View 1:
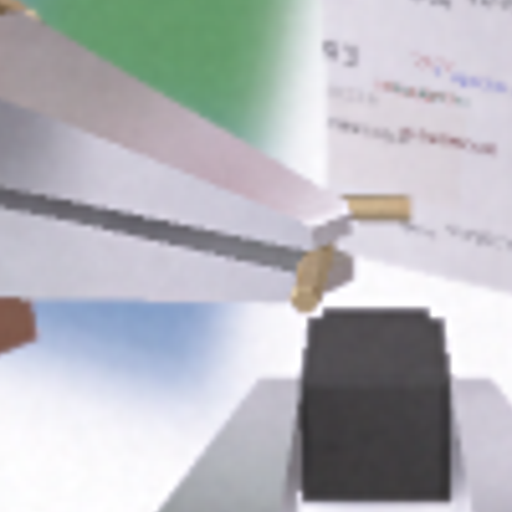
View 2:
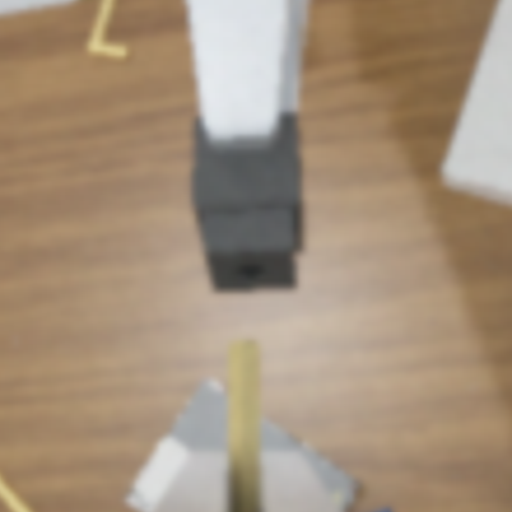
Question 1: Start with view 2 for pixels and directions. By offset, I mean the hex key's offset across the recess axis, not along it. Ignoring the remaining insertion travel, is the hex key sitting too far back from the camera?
No.
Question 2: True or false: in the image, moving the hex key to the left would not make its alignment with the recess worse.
False
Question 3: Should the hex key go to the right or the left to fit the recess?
It should go to the right.
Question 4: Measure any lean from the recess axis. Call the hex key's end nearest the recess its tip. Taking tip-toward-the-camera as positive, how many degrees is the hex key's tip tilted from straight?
3.2 degrees
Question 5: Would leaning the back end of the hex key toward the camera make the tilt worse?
No
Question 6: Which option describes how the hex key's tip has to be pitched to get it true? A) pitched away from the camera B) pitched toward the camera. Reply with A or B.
A
